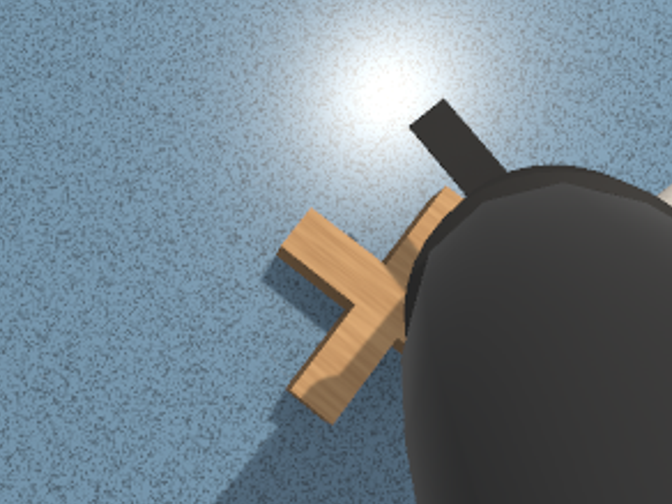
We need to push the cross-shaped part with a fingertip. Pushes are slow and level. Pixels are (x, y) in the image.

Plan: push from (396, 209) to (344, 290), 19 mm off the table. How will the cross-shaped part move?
It slides, and turns counterclockwise by about 20° (seen from above).
